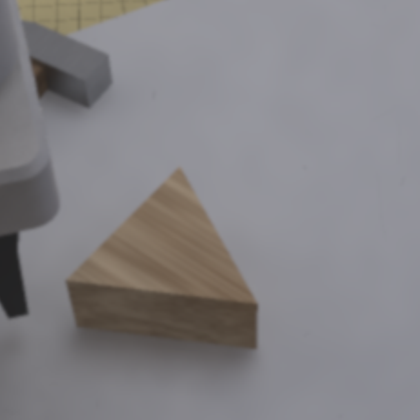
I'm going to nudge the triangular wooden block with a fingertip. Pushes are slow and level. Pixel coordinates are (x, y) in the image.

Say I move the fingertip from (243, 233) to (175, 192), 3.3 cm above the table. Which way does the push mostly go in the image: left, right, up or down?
left

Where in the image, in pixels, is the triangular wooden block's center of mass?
(170, 272)

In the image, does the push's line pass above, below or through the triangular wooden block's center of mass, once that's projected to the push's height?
Above it

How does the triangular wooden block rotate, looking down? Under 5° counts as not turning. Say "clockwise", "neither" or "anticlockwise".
anticlockwise
